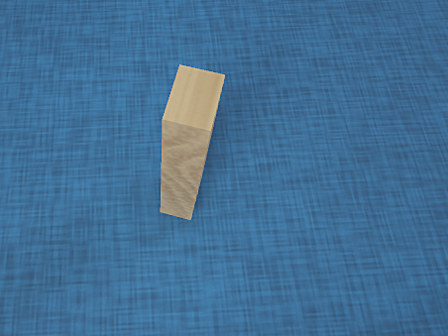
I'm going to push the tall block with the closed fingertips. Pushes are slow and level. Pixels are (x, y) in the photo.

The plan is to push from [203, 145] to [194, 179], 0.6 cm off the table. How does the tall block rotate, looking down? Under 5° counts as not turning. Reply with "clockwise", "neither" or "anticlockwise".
clockwise
